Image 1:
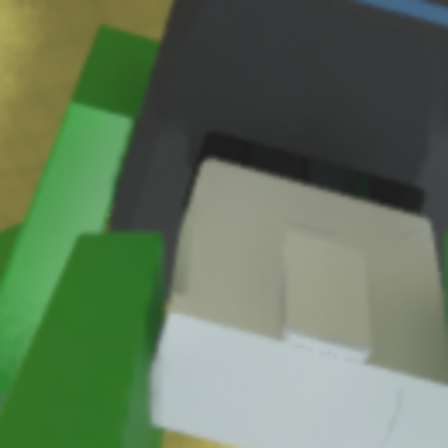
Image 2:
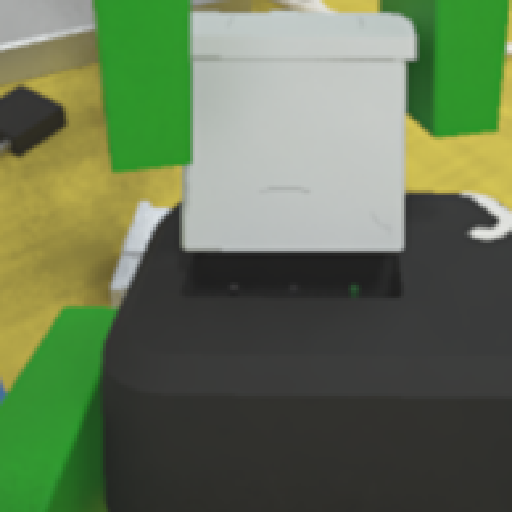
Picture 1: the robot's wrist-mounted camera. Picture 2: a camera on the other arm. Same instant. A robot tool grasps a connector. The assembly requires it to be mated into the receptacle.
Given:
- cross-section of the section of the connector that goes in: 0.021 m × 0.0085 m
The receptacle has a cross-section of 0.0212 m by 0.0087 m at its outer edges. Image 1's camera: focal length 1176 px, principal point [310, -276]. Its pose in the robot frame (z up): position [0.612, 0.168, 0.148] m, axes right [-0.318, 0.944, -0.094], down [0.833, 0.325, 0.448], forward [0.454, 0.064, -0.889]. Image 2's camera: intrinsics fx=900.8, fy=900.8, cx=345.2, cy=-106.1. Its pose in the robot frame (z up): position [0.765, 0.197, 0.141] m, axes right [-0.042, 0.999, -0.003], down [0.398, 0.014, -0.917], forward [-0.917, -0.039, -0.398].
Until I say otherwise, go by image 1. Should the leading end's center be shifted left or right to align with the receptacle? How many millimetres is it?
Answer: 0.1 mm left
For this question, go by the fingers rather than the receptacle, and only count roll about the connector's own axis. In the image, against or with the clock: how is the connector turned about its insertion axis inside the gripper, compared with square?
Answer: with the clock
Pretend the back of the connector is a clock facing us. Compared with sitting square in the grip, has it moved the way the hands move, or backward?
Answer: It has moved the way the hands move, 17°.
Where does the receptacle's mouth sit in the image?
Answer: [304, 200]
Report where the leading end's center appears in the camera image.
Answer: [305, 229]
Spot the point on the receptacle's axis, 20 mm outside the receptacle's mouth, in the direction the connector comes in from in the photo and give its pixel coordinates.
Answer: [304, 354]
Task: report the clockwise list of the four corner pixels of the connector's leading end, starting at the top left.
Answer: [204, 155], [432, 218], [403, 301], [178, 239]
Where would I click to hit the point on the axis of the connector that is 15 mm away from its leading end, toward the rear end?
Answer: [305, 348]
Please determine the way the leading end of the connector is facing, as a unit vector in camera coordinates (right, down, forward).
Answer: [0.00, -0.18, 0.98]
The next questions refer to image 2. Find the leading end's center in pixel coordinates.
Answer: [295, 231]
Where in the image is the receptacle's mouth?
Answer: [293, 273]
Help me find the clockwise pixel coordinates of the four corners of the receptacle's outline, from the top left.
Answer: [194, 250], [398, 252], [403, 298], [178, 296]
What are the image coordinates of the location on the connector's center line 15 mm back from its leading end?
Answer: [295, 84]
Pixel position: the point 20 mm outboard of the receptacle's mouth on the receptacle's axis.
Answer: [294, 77]
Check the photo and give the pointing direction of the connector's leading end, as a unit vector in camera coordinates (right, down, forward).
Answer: [-0.01, 0.99, 0.11]
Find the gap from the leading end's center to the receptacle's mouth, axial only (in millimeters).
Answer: 4.3
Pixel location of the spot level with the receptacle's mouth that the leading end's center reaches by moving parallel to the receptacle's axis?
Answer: [294, 273]
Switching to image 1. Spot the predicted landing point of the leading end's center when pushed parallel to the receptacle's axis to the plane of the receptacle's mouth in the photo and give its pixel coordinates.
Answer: [305, 201]
